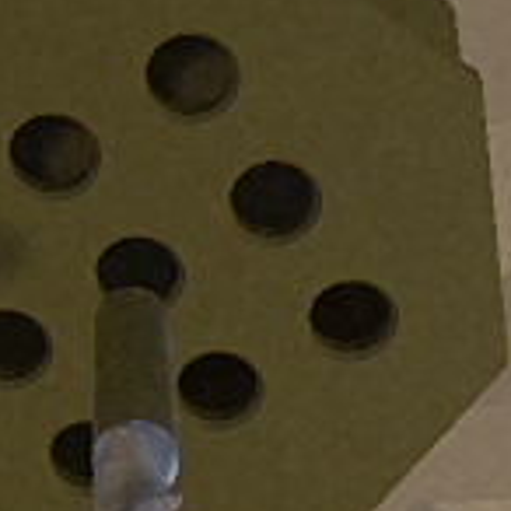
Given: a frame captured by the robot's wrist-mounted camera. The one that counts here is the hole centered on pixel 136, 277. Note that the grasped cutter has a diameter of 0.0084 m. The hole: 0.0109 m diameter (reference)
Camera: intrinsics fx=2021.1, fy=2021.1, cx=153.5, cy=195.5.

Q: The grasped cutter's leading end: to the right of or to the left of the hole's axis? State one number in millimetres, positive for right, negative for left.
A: -1
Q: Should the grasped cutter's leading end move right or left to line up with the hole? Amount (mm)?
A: 1 mm right
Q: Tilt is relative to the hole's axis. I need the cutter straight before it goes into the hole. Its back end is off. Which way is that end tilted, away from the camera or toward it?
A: Toward the camera.
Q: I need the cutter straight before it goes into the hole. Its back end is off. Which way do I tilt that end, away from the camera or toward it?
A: Away from the camera.
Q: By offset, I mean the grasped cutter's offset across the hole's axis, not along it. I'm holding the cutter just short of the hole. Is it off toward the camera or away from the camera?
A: It's off toward the camera.
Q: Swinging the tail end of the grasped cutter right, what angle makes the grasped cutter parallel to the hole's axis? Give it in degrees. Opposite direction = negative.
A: -0.6
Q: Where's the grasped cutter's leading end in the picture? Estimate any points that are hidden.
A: (131, 318)
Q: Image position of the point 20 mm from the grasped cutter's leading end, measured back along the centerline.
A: (133, 383)
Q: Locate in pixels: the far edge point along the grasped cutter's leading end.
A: (131, 345)
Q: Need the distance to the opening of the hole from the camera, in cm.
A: 26.3 cm
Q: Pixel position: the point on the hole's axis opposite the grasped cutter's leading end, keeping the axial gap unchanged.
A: (137, 393)
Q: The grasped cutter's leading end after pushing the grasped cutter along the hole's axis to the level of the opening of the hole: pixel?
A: (131, 207)
